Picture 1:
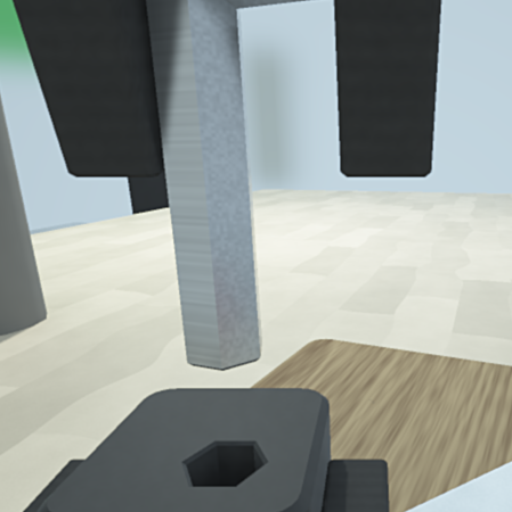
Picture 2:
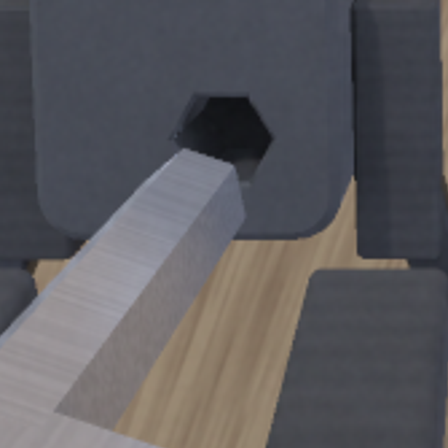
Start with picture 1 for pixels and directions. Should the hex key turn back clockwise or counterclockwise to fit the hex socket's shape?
counterclockwise
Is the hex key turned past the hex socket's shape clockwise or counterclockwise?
clockwise
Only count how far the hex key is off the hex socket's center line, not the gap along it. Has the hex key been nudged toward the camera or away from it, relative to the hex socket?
Toward it
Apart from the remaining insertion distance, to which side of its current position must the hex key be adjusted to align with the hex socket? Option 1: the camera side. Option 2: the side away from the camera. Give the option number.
2
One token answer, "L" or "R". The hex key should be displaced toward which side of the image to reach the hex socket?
L
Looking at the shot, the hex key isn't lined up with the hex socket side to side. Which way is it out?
Right
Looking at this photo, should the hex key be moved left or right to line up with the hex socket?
It should be moved left.
